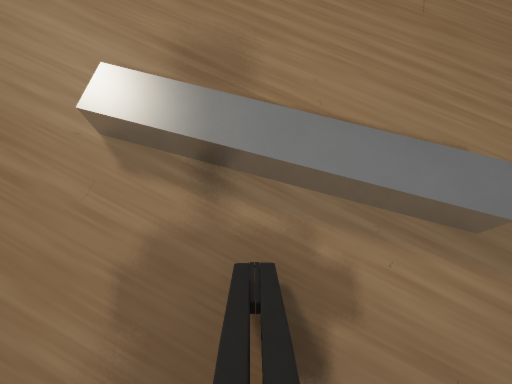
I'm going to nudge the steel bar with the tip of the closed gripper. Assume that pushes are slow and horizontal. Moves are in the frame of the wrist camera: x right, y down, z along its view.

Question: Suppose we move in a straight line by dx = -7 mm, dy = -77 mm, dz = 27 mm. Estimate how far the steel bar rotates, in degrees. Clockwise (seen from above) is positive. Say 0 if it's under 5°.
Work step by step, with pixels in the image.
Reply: The push goes from [254, 267] to [240, 109].
In the image, it goes mostly up.
The center of mass is at [286, 147]. Projected to the push's height, it's at [285, 152].
The push's line passes left of the center of mass.
Pushing up, left of the center of mass, turns it clockwise.
Answer: 18
